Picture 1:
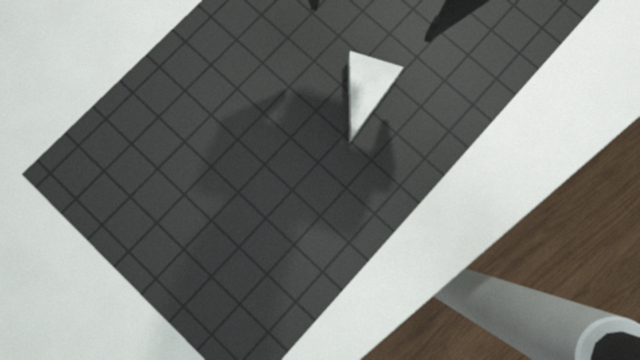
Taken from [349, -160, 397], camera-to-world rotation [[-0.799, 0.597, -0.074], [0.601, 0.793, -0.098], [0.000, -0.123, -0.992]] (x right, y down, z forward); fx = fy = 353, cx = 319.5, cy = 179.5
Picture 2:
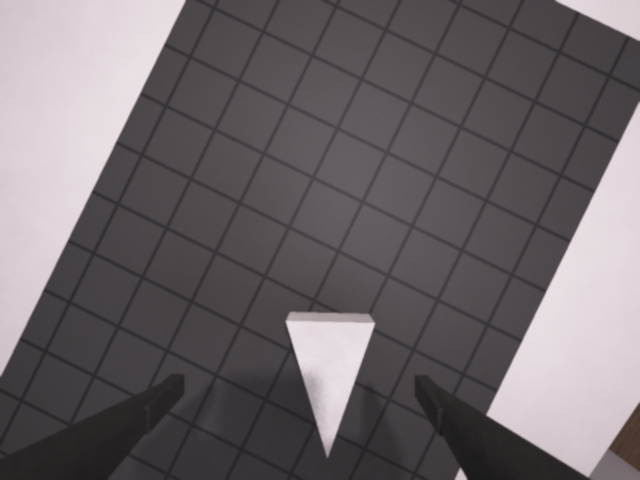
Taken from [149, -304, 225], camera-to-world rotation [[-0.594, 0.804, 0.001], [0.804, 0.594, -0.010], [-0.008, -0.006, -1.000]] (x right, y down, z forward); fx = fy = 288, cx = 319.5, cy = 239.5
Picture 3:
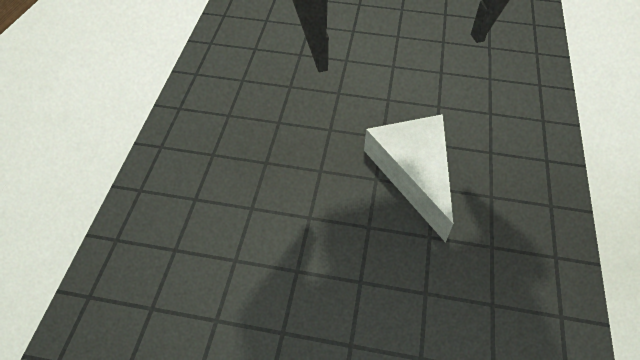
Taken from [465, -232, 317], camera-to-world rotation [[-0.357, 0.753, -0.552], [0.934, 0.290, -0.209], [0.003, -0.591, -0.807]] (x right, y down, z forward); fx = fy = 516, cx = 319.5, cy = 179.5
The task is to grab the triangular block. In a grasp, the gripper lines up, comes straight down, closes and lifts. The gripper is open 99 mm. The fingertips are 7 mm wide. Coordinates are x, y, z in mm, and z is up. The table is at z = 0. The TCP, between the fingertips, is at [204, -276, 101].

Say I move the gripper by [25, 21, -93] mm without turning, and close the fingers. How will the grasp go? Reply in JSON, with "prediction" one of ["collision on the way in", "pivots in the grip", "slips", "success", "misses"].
{"prediction": "success"}

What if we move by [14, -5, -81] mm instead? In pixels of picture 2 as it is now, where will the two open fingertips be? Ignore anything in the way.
[222, 340] and [361, 340]

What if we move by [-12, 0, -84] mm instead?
[249, 313] and [387, 314]

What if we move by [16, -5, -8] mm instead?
[164, 395] and [378, 396]

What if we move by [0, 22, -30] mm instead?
[244, 381] and [429, 382]
